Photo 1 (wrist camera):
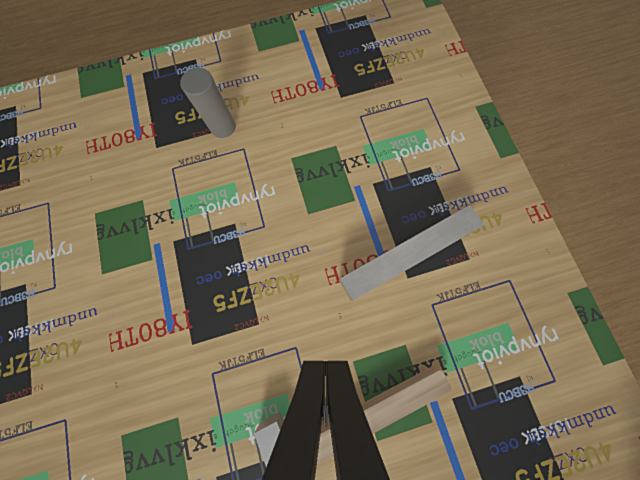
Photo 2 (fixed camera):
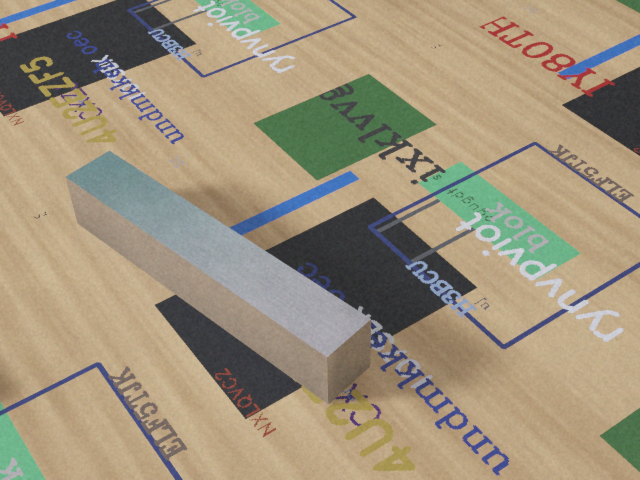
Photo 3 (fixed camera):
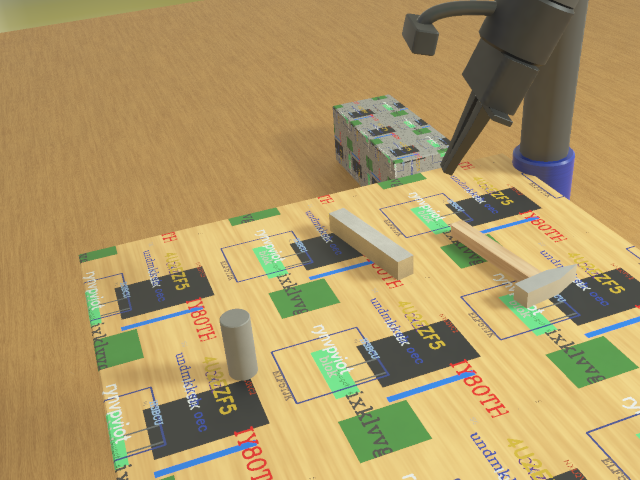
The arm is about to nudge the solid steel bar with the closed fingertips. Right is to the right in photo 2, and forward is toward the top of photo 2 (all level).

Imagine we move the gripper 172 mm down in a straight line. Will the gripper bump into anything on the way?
Yes.
